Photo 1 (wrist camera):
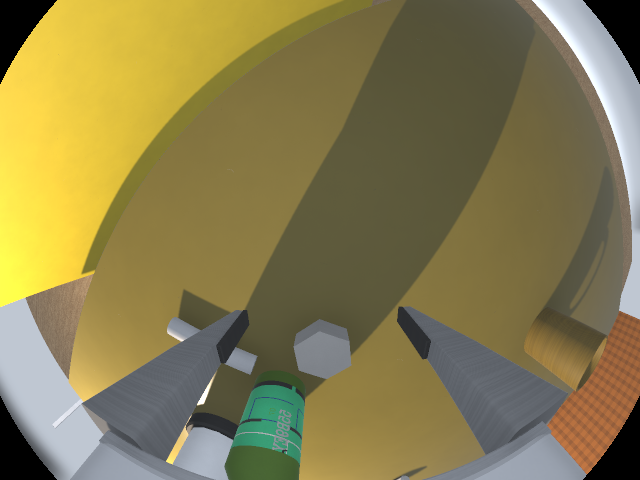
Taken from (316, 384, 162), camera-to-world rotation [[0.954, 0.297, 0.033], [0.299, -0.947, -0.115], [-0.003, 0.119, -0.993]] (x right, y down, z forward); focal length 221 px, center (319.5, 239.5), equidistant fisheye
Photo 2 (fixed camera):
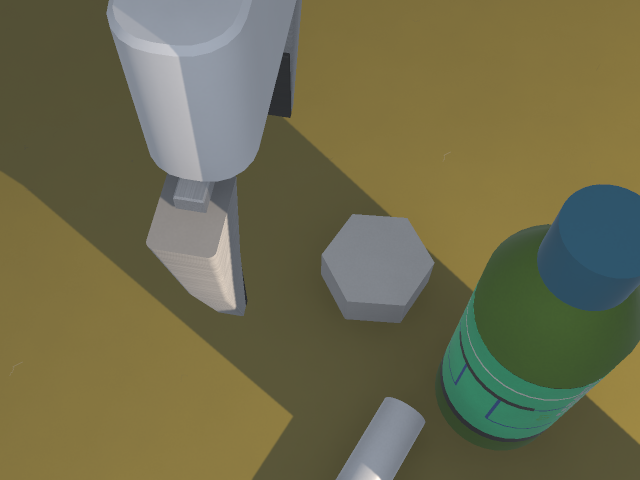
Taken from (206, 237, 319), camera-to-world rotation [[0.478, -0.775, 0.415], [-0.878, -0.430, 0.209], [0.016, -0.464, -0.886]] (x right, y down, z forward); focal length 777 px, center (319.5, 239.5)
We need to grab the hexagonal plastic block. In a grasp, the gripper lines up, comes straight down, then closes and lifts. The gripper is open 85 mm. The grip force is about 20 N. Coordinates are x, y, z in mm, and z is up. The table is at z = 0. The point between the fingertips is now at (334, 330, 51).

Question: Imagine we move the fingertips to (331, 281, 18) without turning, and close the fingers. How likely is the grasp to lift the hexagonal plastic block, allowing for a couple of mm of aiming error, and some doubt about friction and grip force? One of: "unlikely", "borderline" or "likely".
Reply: borderline
